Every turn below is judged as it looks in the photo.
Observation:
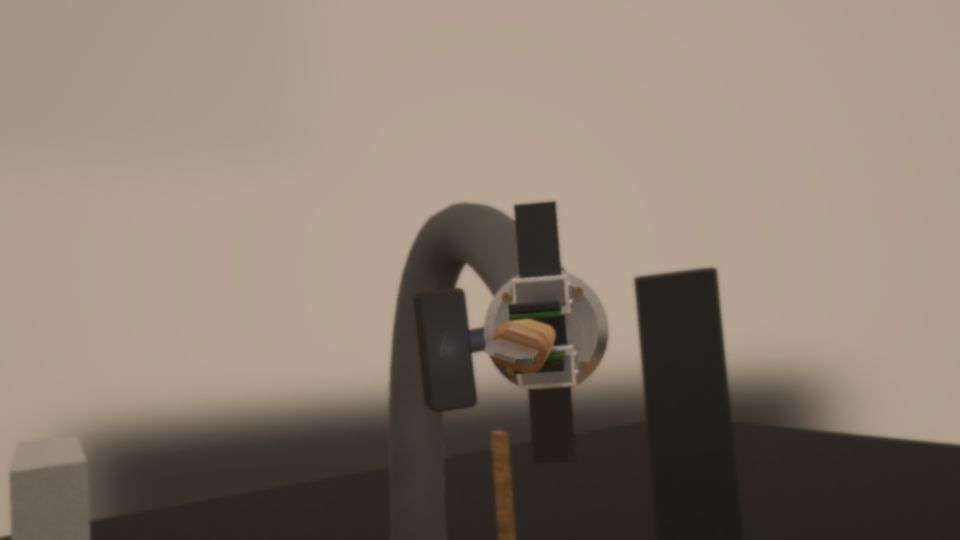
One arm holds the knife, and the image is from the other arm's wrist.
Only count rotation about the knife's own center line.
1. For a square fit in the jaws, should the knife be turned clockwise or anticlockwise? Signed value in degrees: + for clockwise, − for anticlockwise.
-21.9

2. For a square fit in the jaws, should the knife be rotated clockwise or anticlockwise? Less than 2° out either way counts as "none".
Anticlockwise
